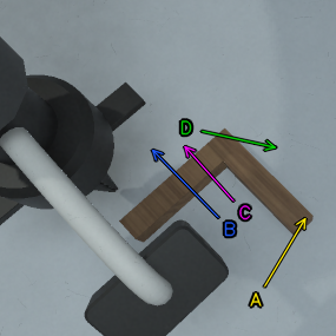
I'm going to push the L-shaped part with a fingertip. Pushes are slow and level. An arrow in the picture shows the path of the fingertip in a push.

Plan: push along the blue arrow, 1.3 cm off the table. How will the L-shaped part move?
It slides, and turns clockwise by about 25° (seen from above).
